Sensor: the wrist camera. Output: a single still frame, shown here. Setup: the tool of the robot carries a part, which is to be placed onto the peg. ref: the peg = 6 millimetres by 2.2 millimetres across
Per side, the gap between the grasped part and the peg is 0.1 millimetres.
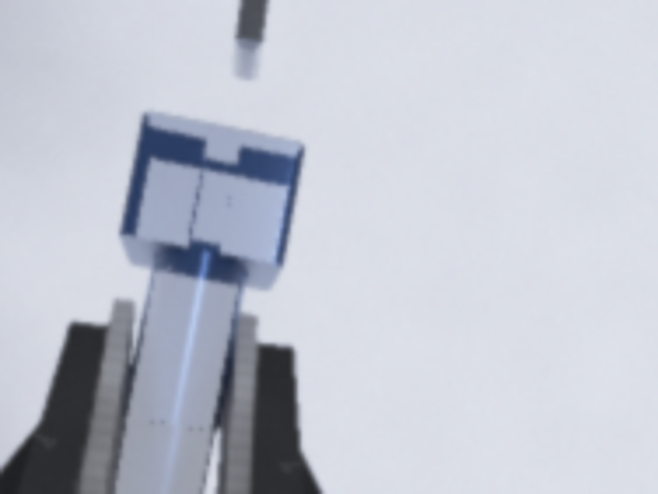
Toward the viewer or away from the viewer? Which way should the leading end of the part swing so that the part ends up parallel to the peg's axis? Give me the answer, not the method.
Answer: away
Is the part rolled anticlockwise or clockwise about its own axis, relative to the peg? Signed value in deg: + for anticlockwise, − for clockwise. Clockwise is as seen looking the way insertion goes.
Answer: -1
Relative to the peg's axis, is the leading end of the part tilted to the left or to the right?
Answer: right
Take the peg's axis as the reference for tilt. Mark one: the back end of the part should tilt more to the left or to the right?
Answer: right
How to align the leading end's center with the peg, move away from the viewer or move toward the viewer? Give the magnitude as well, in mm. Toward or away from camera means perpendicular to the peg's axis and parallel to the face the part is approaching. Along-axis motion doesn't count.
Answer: 1 mm toward
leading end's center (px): [222, 151]
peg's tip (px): [246, 65]
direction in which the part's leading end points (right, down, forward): [0.18, -0.98, 0.08]
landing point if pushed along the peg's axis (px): [233, 67]
